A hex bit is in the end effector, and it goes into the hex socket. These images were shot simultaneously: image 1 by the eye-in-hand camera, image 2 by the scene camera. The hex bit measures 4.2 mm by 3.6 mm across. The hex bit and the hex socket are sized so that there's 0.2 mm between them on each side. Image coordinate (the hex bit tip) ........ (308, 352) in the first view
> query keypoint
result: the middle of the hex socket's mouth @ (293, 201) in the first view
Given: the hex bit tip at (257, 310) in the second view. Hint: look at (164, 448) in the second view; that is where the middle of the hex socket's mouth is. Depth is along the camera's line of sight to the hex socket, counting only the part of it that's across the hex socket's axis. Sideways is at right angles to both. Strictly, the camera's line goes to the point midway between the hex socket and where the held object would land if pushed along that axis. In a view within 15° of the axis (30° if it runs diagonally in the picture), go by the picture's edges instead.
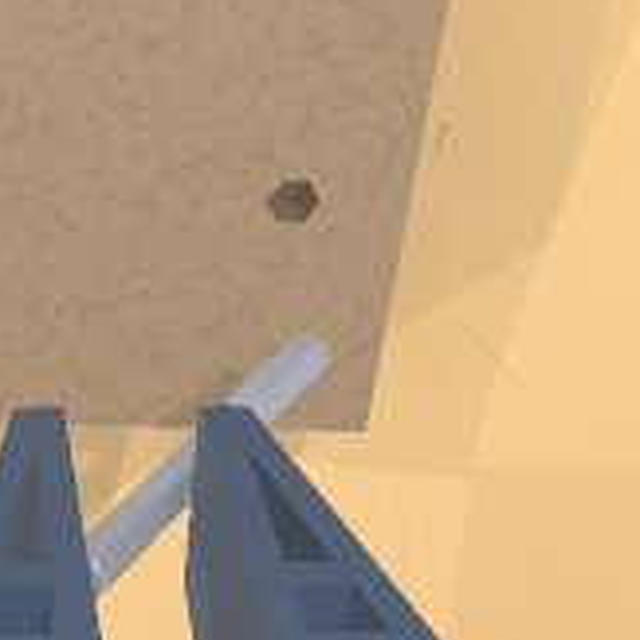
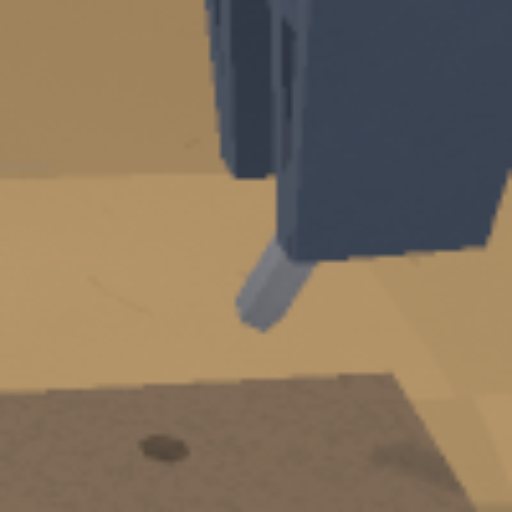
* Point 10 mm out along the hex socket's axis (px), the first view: (313, 259)
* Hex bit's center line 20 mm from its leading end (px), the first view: (192, 466)
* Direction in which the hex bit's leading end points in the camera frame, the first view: [0.56, -0.47, 0.68]
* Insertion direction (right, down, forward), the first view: [-0.01, -0.58, 0.82]
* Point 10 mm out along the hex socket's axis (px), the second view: (173, 346)
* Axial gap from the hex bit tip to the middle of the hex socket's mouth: 12.9 mm
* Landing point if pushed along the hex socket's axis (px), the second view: (245, 443)
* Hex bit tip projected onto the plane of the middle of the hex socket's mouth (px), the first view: (284, 275)
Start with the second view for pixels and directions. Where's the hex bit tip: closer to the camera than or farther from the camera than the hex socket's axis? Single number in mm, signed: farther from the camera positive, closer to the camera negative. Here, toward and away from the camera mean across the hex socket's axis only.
2.6
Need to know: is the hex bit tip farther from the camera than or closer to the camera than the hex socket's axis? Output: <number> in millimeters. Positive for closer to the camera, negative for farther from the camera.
-2.6
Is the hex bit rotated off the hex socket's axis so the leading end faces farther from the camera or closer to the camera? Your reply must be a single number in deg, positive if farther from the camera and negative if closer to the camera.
33
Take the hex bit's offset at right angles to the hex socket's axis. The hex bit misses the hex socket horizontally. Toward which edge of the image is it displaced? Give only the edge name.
right
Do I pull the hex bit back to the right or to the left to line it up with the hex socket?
left
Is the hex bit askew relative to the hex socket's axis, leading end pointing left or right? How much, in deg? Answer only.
12° left
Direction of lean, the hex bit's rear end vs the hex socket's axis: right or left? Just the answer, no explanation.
Right
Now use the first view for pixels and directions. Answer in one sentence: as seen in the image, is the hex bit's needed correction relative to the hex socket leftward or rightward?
Its needed correction is rightward.
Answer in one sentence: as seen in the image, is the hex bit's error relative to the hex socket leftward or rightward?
Its error is leftward.
